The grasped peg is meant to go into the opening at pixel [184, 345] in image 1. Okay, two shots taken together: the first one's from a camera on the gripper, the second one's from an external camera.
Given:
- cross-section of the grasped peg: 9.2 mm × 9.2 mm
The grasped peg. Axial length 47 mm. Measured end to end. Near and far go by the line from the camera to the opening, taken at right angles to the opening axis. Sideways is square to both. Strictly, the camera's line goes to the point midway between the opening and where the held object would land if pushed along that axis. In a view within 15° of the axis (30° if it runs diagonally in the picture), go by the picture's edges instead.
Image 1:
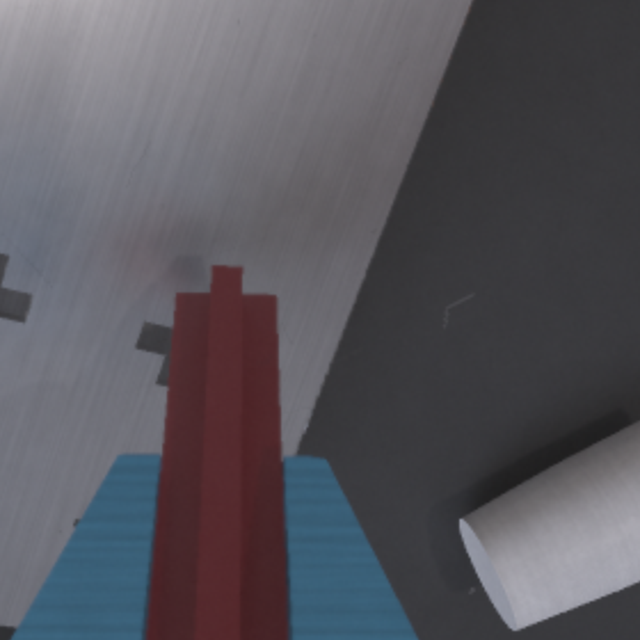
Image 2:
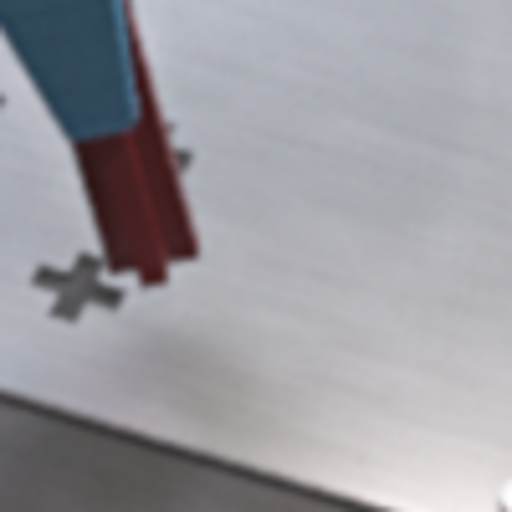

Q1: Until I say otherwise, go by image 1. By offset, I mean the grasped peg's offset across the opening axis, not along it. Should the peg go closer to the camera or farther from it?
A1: Farther
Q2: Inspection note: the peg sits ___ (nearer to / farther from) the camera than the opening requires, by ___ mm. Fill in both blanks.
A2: Nearer to, 5.6 mm
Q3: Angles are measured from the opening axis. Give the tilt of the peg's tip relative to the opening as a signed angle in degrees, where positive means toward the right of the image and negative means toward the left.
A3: +18°
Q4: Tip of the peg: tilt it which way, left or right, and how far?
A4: 18° to the left
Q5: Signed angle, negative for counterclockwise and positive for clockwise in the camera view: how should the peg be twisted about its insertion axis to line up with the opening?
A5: 20°
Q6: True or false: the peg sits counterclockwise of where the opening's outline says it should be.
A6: True.
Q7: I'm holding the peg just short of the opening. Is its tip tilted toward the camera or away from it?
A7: Toward the camera.
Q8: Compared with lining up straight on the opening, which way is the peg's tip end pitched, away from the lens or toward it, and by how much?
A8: Toward the lens, 12°
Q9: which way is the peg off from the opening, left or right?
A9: right
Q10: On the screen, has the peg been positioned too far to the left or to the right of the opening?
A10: It has been positioned too far to the right.
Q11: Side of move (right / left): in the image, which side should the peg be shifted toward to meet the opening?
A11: Left
